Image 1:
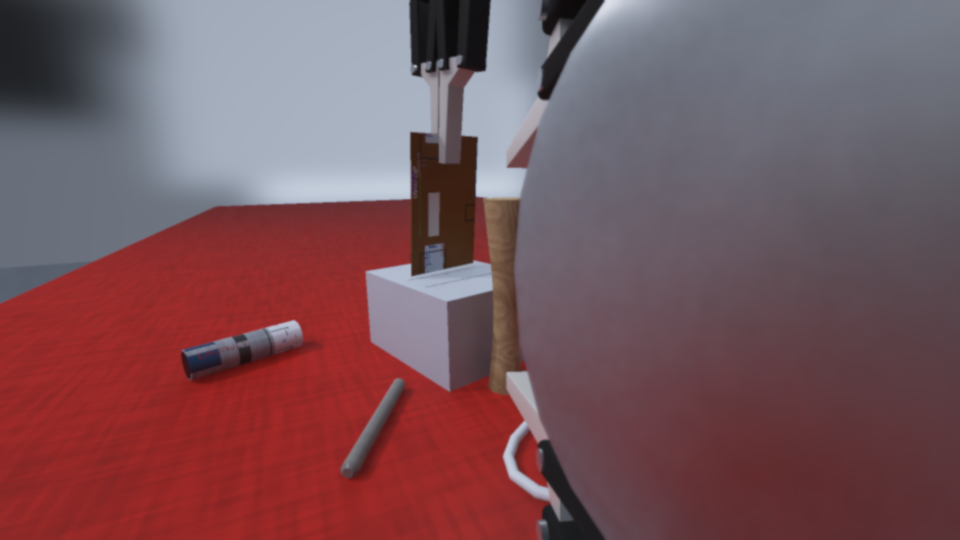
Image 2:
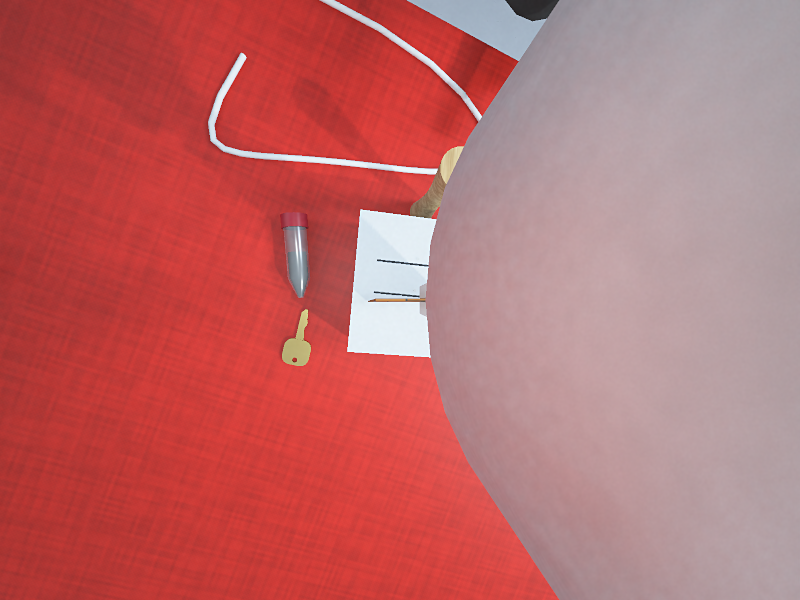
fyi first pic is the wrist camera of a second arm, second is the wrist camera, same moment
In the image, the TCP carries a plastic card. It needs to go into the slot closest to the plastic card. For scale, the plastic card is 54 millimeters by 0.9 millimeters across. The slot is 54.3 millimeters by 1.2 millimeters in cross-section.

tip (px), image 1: (444, 269)
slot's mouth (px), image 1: (443, 273)
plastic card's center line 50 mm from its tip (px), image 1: (445, 193)
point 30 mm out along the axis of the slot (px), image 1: (441, 227)
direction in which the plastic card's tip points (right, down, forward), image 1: [-0.04, 0.96, 0.27]
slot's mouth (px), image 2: (414, 295)
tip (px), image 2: (408, 301)
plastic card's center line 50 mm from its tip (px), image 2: (424, 300)
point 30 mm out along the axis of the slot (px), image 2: (423, 298)
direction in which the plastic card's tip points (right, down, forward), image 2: [-0.13, 0.01, 0.99]
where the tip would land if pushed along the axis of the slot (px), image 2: (408, 301)
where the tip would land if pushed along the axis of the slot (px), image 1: (444, 271)
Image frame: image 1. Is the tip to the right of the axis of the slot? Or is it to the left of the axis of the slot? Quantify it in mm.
right, 0.6 mm
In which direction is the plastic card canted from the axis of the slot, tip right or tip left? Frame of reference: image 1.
left
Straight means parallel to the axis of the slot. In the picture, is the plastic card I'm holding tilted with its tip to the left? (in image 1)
Yes
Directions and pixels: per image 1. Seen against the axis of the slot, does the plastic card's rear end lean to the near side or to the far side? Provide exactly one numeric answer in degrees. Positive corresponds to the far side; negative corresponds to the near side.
-3.1
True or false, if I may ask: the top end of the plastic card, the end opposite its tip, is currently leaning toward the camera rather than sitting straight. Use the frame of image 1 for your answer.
True
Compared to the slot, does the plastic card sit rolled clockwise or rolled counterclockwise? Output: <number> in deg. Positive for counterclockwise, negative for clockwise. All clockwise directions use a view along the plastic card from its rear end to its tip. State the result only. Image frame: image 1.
5.2
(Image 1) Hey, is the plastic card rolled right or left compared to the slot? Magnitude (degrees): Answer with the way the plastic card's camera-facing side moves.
right, 5.2°
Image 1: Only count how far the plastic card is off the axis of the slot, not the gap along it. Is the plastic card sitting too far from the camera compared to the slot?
Yes
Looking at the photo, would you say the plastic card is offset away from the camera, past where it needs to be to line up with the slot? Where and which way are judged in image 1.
Yes
